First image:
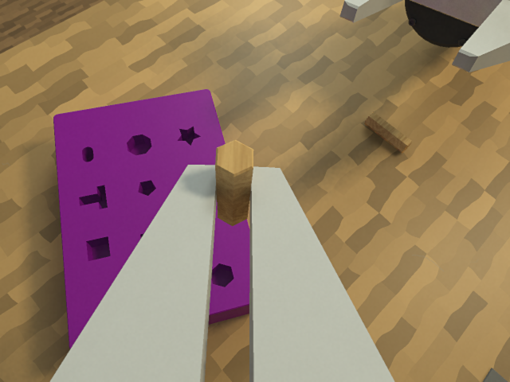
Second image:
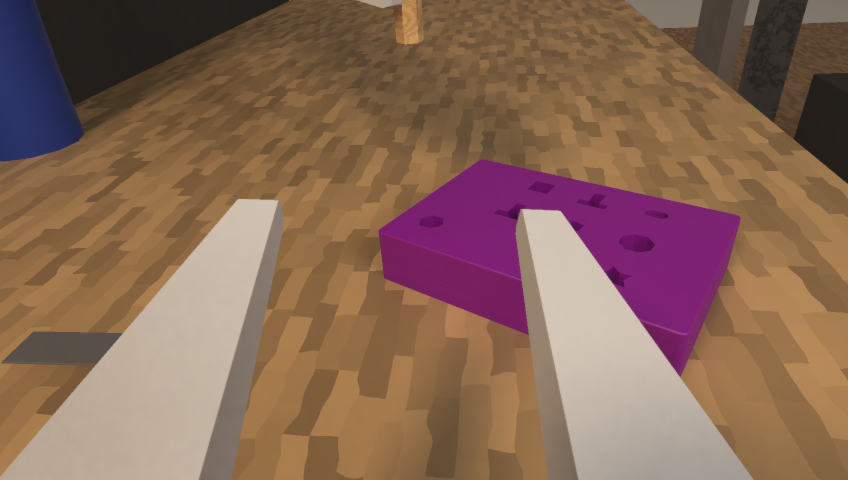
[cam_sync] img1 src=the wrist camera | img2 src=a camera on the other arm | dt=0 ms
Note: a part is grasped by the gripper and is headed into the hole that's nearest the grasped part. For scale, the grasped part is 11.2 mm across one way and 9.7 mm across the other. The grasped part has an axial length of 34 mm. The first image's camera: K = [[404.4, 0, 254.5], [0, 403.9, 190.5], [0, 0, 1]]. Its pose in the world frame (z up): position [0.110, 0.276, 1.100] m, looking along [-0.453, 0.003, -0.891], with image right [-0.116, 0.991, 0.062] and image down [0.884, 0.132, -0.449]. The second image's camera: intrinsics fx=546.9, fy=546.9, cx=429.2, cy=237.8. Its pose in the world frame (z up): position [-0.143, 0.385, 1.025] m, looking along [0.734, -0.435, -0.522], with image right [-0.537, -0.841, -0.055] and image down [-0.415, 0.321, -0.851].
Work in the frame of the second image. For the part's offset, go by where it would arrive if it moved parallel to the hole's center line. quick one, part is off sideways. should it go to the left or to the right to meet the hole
to the right

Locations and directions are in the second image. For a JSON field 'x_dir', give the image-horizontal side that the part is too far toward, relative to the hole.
left

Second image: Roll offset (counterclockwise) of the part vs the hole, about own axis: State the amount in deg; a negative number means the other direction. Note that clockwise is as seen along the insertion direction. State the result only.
-16

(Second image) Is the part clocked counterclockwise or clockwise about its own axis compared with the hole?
clockwise

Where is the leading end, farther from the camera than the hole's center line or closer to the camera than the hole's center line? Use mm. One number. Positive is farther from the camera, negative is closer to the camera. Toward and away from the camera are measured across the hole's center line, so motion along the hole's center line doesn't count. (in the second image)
-1.9

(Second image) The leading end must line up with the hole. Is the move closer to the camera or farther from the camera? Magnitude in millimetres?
farther, 1.9 mm
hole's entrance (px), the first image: (222, 275)
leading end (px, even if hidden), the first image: (232, 211)
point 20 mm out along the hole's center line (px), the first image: (221, 264)
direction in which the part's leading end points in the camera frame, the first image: [-0.06, 0.45, 0.89]
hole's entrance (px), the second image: (431, 221)
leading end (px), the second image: (410, 42)
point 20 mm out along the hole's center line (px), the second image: (429, 184)
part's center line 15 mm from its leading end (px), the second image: (407, 2)
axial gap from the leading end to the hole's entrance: 84.7 mm
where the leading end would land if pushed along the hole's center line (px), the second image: (423, 224)
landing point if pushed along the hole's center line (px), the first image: (230, 277)

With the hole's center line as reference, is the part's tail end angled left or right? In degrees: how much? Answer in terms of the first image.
0°
